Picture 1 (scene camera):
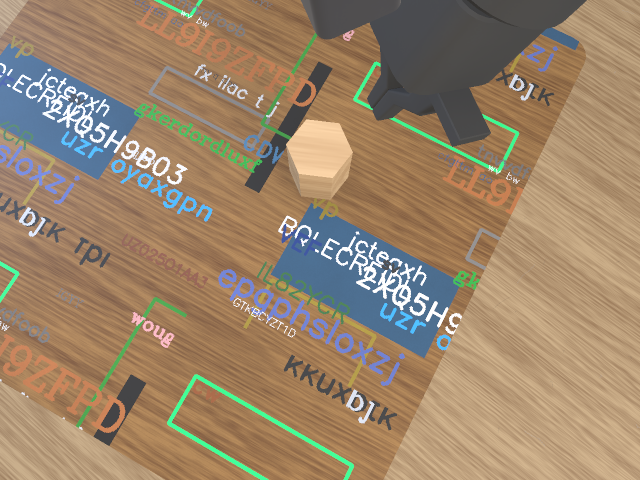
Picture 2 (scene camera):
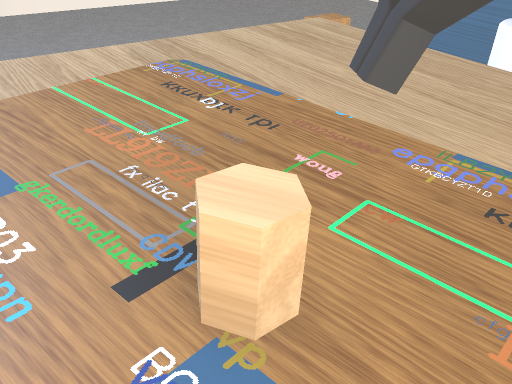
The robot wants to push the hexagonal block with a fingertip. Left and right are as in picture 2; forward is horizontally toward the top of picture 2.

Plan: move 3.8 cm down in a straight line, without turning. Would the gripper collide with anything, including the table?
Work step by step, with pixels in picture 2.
Path of the gripper's tip: (372, 80) to (351, 200)
Height above the table: 8.1 cm to 4.2 cm
Nothing is in the way.
Answer: No.
